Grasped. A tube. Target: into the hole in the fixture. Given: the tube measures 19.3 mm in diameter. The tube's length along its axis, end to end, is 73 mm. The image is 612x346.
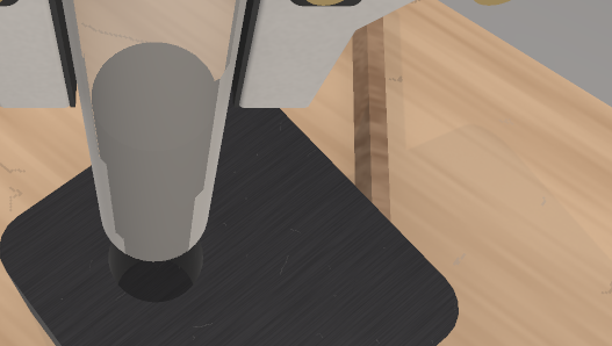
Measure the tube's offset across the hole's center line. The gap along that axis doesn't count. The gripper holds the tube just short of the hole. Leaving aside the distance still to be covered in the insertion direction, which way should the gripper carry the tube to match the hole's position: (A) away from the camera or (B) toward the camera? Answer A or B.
A
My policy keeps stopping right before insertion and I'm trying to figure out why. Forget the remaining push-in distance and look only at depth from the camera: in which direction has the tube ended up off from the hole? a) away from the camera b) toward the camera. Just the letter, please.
b
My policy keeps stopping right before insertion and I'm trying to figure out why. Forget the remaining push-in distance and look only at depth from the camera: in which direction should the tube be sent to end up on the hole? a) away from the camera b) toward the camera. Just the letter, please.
a
